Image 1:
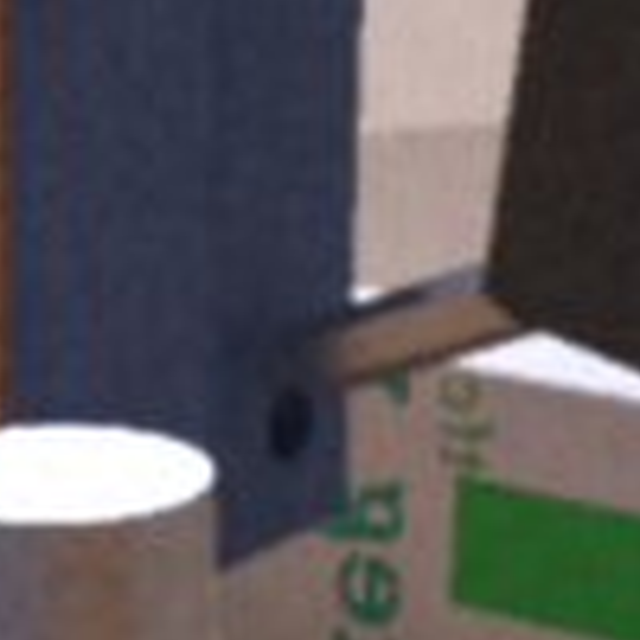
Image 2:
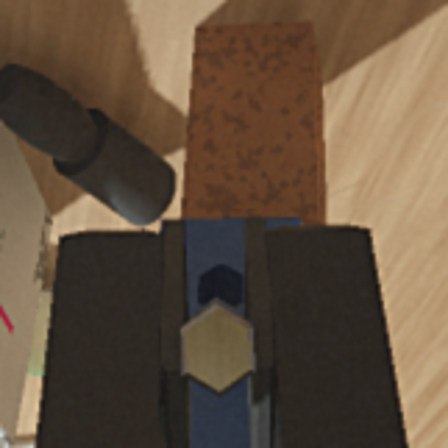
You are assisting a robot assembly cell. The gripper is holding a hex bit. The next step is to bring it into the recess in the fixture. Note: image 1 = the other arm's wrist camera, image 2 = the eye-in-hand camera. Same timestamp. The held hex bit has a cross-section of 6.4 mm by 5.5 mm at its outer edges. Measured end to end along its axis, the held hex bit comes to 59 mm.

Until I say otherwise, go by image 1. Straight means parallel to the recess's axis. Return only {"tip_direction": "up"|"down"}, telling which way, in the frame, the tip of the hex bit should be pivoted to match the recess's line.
{"tip_direction": "up"}

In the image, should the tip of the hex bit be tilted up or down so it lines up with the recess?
up

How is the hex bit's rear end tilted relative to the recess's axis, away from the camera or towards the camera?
Towards

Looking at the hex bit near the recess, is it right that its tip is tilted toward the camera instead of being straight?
No

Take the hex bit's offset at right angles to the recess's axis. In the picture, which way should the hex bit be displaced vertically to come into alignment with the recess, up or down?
Down

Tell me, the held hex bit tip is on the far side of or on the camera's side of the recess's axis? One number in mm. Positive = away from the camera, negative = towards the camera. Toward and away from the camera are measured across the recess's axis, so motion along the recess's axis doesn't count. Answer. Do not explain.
-1.5

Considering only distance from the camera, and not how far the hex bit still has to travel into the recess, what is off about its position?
It is too close to the camera
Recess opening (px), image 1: [292, 422]
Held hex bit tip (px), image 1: [307, 361]
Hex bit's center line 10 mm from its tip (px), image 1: [400, 332]
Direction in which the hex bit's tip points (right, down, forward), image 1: [-0.75, 0.25, 0.61]
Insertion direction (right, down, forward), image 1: [-0.89, -0.13, 0.44]
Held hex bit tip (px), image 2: [217, 325]
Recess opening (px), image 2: [220, 288]
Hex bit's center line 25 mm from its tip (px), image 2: [217, 332]
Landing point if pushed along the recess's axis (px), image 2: [218, 329]
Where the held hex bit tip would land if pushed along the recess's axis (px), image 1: [294, 358]
